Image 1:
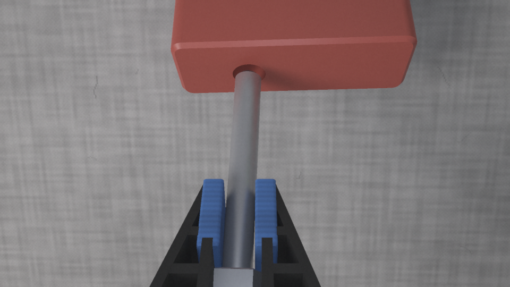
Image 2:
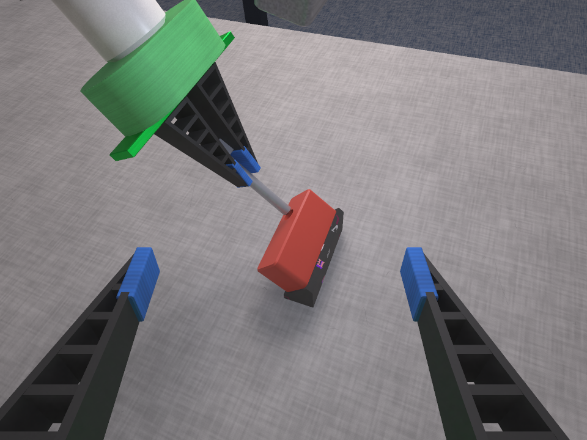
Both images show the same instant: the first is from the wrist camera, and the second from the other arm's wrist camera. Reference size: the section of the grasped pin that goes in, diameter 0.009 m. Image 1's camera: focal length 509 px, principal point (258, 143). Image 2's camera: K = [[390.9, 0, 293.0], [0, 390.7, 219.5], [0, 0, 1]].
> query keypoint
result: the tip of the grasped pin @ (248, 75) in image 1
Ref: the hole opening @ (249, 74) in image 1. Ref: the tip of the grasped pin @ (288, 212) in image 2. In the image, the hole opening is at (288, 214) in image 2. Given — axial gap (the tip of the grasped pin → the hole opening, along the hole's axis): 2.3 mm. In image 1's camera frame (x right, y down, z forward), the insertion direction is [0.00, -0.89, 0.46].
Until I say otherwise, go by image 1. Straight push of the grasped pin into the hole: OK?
No. Tilt the grasped pin's tail end 2° right, pivoting on its tip. Shift the grasped pin 2.7 mm to the far side. Then push it straight in.
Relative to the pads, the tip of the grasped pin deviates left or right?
right
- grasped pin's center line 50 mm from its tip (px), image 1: (240, 210)
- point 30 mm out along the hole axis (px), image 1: (248, 149)
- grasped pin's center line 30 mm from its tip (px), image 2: (262, 190)
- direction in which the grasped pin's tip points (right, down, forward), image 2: [0.72, 0.61, 0.32]
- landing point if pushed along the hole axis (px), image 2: (290, 213)
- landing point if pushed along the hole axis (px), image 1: (248, 69)
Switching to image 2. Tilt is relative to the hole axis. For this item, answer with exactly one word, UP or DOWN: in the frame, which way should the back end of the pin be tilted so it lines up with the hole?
DOWN
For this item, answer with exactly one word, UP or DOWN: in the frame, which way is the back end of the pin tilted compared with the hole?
UP
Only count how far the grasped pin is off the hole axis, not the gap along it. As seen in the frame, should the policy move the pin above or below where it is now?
Below
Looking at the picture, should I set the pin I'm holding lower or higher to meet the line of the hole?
lower
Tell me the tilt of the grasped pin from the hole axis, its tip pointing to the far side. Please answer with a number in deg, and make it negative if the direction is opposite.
-1
